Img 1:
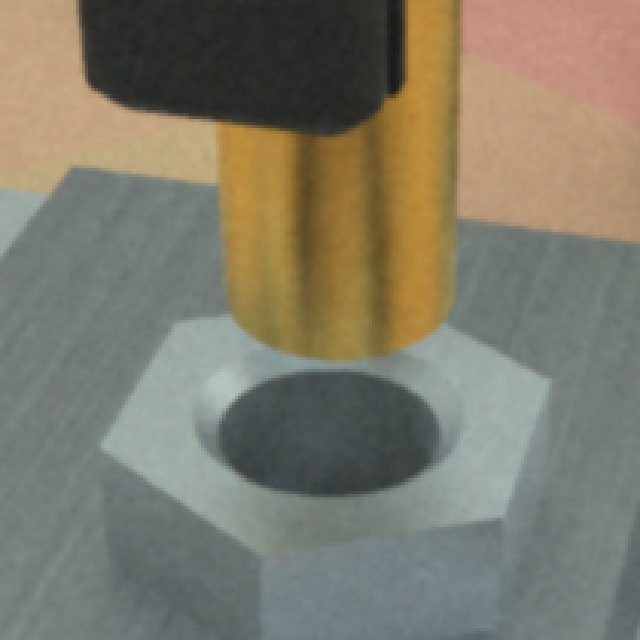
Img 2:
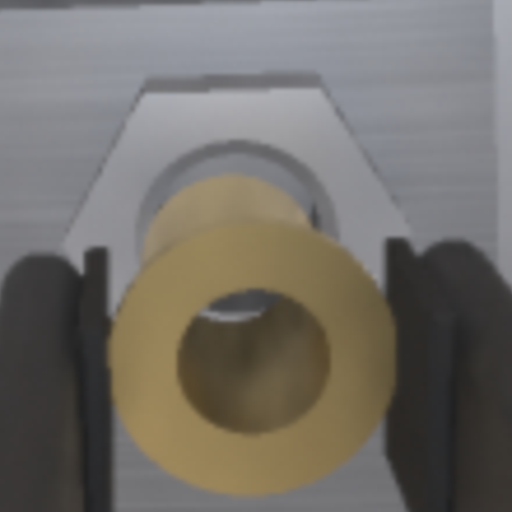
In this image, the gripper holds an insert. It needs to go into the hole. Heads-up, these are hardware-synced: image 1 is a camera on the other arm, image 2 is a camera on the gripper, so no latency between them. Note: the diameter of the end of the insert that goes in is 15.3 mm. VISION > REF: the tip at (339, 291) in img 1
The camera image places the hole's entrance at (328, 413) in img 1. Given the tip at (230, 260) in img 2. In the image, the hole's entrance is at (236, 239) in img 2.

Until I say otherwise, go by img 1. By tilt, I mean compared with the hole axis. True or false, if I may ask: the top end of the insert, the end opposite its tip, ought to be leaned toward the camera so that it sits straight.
False
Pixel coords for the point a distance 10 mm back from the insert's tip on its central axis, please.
(337, 163)
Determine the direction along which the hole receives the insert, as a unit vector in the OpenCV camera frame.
[0.02, 0.82, 0.57]
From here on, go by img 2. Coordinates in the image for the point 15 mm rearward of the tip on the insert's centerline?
(241, 308)
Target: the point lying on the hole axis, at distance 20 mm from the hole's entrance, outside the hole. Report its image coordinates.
(237, 299)
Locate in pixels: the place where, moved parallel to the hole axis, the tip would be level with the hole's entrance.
(230, 233)
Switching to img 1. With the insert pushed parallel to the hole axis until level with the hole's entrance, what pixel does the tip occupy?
(339, 410)
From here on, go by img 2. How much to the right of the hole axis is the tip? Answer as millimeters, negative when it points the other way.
-0.6
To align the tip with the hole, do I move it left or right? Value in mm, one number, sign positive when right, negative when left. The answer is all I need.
0.6
